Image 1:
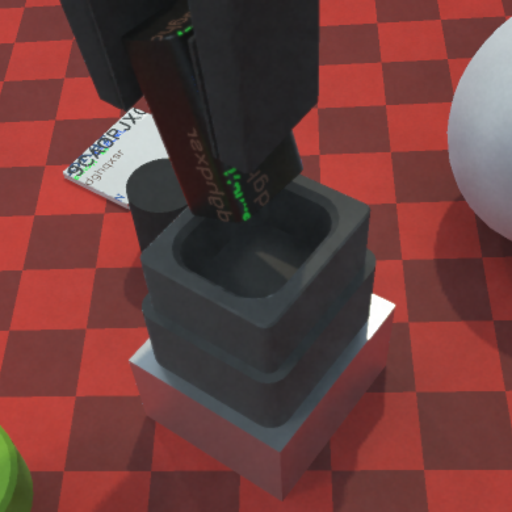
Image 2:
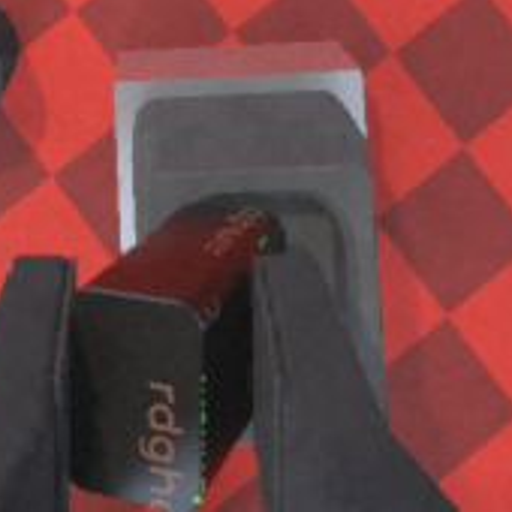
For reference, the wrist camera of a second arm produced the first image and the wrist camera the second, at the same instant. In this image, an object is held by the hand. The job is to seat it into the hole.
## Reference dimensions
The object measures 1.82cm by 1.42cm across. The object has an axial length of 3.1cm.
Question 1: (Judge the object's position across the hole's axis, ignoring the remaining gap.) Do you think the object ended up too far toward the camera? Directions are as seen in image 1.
No
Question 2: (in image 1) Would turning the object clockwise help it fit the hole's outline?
No.
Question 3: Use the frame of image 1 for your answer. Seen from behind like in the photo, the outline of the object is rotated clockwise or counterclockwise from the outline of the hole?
clockwise
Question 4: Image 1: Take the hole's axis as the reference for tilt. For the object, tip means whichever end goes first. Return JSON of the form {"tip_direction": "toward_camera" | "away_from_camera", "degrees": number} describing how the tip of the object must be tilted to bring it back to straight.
{"tip_direction": "away_from_camera", "degrees": 17}
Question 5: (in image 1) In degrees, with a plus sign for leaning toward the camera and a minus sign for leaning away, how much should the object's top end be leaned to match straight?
+17°
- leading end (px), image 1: [247, 190]
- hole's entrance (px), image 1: [255, 231]
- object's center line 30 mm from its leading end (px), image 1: [187, 18]
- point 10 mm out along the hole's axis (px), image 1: [252, 189]
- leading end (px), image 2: [229, 286]
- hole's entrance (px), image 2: [266, 305]
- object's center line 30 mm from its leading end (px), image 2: [136, 392]
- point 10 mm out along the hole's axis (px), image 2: [275, 344]
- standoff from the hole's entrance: 4 mm
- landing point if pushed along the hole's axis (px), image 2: [227, 272]
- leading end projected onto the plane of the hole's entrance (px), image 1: [248, 207]
